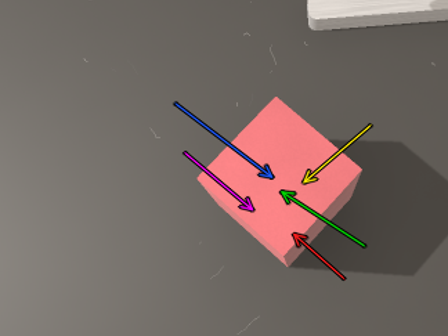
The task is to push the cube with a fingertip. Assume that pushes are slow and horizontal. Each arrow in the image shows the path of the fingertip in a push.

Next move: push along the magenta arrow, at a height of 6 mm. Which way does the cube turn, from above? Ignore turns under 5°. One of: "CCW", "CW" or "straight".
CCW
